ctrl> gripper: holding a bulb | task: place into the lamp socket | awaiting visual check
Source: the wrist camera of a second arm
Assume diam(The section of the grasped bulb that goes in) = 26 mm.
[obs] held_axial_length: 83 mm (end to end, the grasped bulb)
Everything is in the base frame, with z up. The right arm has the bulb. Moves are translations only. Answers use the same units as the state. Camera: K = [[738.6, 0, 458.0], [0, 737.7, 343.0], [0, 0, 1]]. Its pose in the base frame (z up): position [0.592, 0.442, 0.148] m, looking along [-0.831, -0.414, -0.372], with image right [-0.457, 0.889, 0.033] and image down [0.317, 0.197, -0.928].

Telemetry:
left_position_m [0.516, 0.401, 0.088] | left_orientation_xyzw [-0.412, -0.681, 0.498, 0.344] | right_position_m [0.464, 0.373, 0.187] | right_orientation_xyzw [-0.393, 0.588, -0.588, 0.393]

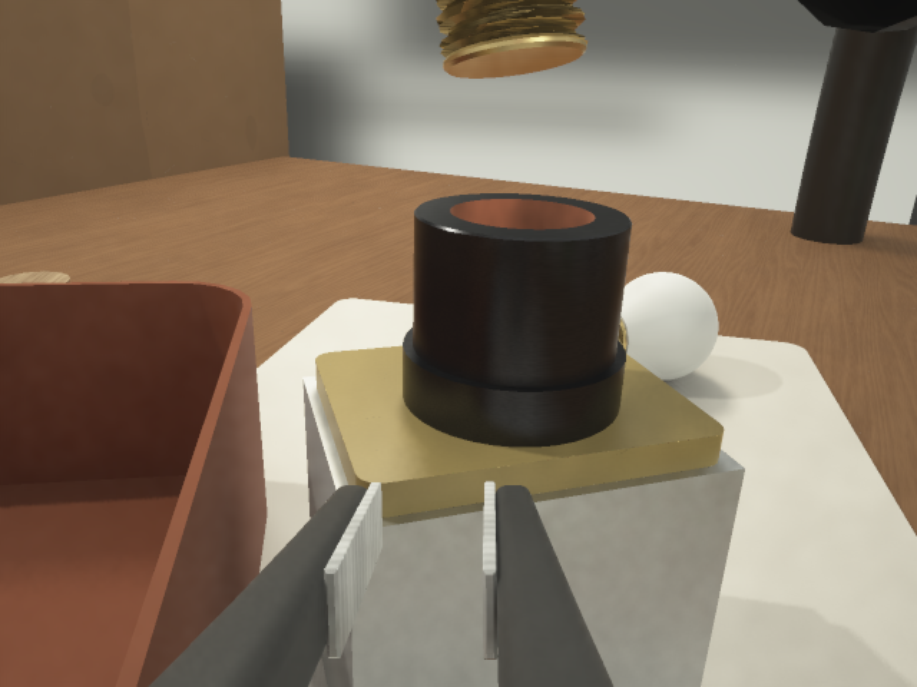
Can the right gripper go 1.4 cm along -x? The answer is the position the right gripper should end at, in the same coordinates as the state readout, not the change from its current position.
[0.450, 0.373, 0.187]
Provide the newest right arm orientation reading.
[-0.393, 0.588, -0.588, 0.393]
